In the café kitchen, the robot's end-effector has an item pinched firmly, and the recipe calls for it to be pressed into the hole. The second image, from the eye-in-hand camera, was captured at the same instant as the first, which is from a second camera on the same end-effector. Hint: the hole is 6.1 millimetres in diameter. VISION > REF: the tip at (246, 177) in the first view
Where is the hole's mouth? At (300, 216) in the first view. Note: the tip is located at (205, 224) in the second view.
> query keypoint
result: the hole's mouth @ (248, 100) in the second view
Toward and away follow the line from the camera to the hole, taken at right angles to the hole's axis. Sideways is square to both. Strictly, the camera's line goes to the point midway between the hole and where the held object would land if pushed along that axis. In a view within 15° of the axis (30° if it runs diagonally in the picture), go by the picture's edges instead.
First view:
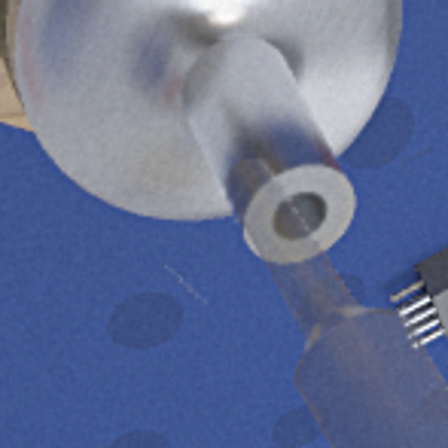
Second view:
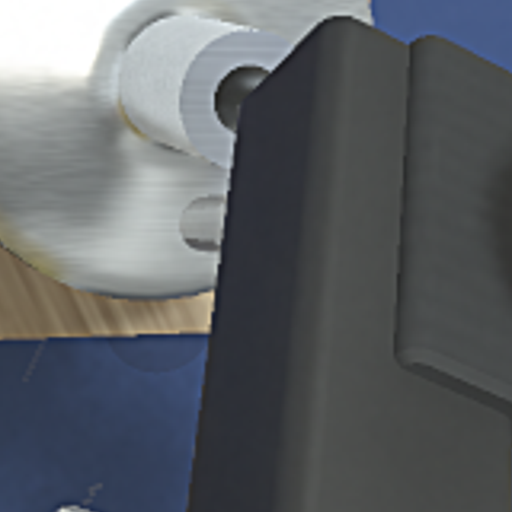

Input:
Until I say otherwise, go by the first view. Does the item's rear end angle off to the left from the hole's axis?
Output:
no
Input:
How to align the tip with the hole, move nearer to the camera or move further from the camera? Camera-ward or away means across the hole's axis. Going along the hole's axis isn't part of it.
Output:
further
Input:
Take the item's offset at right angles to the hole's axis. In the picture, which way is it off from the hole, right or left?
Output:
left
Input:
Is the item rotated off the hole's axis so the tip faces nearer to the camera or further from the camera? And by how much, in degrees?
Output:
8° nearer
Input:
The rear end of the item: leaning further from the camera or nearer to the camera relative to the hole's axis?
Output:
further
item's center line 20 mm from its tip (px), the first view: (349, 349)
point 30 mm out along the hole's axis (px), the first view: (416, 446)
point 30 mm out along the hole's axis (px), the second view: (383, 141)
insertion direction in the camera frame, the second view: [-0.44, -0.03, 0.90]
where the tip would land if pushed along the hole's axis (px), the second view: (195, 219)
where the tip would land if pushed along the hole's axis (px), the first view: (235, 155)
